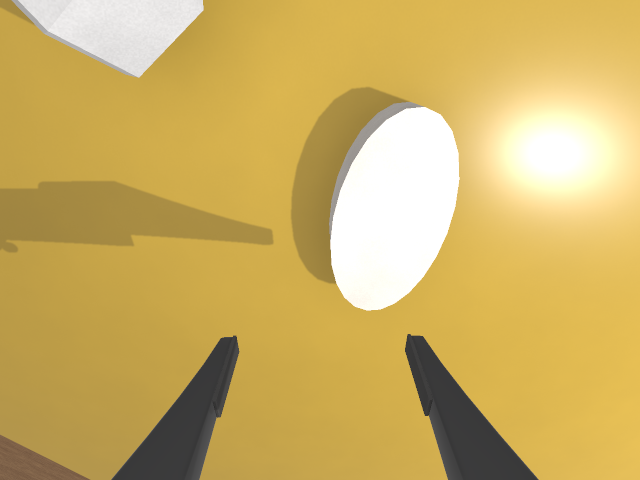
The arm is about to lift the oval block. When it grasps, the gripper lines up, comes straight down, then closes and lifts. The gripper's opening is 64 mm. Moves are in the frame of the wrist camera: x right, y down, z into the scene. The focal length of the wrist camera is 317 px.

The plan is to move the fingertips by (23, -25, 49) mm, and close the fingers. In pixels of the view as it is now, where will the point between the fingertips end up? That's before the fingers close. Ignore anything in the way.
(364, 266)

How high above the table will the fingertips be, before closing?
12 mm

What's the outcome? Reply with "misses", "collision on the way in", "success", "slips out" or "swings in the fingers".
success

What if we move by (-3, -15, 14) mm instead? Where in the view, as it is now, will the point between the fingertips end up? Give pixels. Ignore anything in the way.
(314, 296)

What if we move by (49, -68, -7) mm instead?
(458, 160)

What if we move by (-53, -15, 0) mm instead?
(181, 304)
